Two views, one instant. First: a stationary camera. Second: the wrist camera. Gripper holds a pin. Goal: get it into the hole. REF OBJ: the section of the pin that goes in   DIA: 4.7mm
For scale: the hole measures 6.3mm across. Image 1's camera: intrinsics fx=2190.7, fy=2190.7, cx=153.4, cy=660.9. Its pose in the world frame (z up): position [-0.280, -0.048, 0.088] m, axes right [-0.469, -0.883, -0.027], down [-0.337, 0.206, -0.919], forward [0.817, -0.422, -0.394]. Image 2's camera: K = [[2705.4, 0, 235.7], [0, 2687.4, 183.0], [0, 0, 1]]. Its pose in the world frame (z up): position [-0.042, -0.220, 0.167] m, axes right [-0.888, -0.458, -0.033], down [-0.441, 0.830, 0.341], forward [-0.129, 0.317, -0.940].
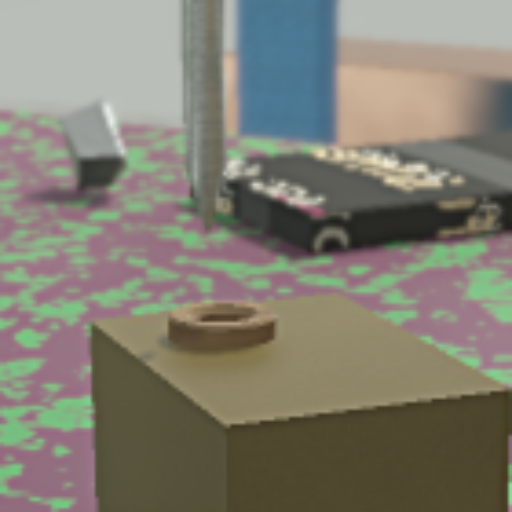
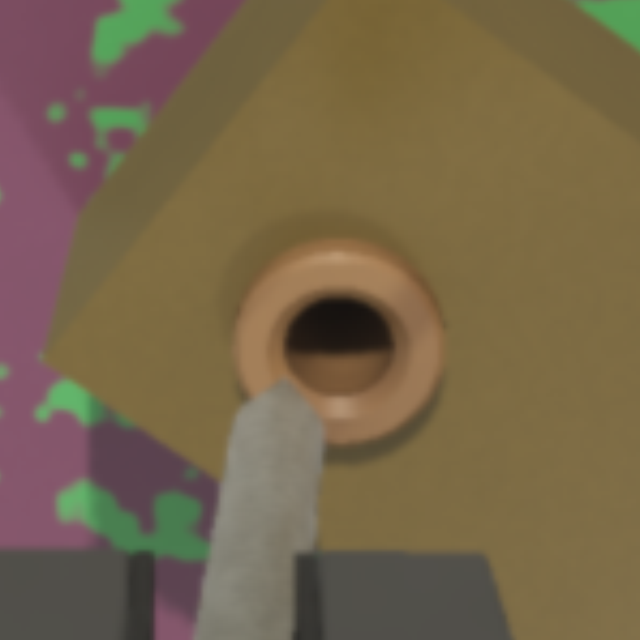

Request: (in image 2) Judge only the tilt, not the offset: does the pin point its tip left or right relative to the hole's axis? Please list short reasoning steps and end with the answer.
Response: Tip at (285, 384)
20 mm back along its center line: (262, 544)
If it were straight, that would be at (278, 559)
The difference has a component of 16.0 px left
At about 21.56 px/mm, that's 16.0 / 21.56 = 0.7 mm
Its tail end leans asin(0.7 / 20) = 2° that way, so its tip points right
Answer: right
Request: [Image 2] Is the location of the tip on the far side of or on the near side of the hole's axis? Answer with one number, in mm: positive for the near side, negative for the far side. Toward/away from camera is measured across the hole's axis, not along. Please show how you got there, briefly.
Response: Image 2: tip at (285, 384), hole at (338, 353)
Image 1: tip at (208, 230), hole at (221, 313)
Let g be the gap along the axis, d the offset away from image 2's camera, and s the offset to the right in image 2
s ≈ -2.9 mm
In image 2 it looks 1.6 mm out along the axis: 0.4 g + 0.92 d + 0.02 s = 1.6
In image 1 it looks 9.1 mm out along the axis: 0.97 g - 0.2 d - 0.14 s = 9.1
Solving: g = 8.6 mm, d = -1.9 mm
Answer: 1.9
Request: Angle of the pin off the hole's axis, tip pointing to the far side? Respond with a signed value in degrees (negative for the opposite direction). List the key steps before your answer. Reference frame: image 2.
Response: If it were straight, the pin would be seen about 24° from end-on
It's seen about 22° from end-on
Its tail end leans 24 - 22 = 2° to the near side, so its tip points to the far side
Answer: 2
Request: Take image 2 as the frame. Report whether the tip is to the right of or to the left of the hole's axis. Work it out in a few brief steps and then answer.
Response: Tip at (285, 384), hole at (338, 353)
Gap along the axis ≈ 8.5 mm
Pushed straight in, it lands at (287, 322)
Its miss has a component of 51.7 px left
Scale that way ≈ 17.73 px/mm
Offset = 51.7 / 17.73 = 2.9 mm
Answer: left
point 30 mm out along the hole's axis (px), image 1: (217, 35)
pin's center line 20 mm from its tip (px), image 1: (203, 45)
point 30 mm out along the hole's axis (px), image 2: (340, 612)
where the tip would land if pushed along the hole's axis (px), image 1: (209, 306)
